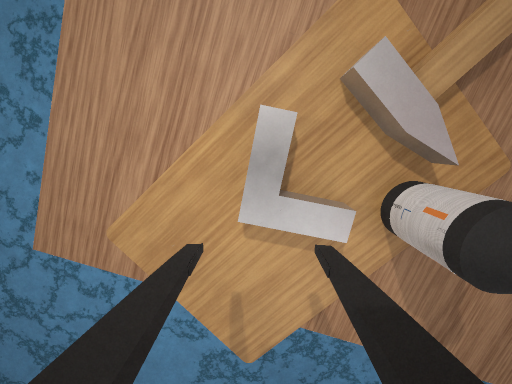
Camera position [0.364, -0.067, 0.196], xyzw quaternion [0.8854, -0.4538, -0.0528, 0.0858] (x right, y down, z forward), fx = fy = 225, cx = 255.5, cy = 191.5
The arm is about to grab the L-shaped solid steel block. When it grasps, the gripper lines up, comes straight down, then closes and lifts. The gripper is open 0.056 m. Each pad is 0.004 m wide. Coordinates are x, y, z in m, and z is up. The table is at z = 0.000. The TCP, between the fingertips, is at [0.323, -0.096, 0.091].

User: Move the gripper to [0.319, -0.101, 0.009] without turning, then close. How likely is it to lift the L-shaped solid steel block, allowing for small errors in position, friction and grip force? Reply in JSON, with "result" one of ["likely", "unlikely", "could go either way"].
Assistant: {"result": "unlikely"}
